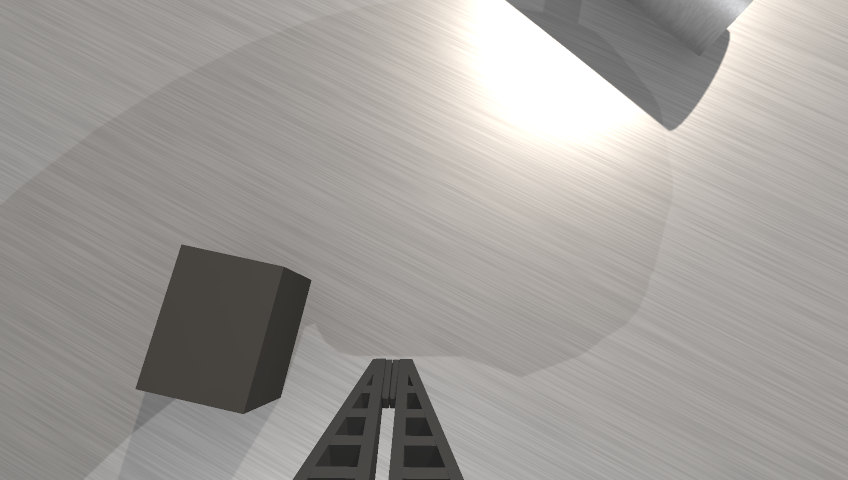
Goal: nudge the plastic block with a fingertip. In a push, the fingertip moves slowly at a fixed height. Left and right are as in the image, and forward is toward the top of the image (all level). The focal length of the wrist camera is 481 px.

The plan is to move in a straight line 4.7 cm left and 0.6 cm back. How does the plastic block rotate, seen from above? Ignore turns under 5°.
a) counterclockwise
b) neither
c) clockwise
c

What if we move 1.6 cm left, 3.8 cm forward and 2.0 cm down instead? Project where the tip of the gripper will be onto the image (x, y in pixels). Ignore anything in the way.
[355, 256]

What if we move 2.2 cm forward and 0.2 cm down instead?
[394, 295]

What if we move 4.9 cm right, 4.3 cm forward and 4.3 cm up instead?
[578, 196]

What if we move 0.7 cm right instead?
[414, 364]
